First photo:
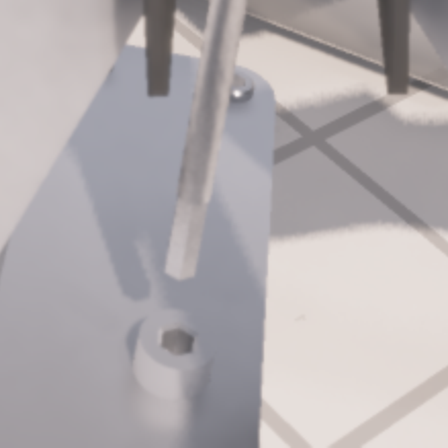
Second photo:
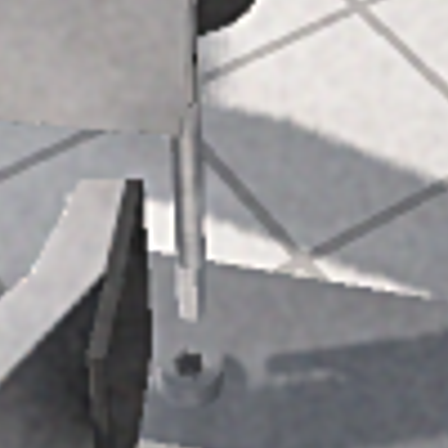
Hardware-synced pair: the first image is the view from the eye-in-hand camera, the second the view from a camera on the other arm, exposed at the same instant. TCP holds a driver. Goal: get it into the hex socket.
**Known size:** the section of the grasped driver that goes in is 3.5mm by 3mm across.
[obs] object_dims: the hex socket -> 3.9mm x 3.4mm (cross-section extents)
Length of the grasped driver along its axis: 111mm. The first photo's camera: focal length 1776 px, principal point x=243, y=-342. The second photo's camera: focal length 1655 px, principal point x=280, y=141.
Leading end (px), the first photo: x=179, y=269
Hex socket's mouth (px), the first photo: x=178, y=338
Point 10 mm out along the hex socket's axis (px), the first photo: x=195, y=265
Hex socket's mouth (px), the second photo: x=190, y=362
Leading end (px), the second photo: x=192, y=311
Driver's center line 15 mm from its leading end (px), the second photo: x=189, y=230
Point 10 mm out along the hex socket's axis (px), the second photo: x=188, y=315
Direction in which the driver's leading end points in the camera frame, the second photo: [-0.02, 0.70, 0.72]
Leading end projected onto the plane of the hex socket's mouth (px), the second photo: x=194, y=353
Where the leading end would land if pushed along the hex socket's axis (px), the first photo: x=164, y=335
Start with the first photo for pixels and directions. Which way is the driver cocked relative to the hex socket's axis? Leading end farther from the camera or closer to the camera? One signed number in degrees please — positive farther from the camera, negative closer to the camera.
1
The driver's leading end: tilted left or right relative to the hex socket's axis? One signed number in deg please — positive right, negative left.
2
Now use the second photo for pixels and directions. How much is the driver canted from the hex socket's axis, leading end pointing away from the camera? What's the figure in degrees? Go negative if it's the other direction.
-2
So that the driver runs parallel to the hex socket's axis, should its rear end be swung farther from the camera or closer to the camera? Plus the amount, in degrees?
2 deg closer
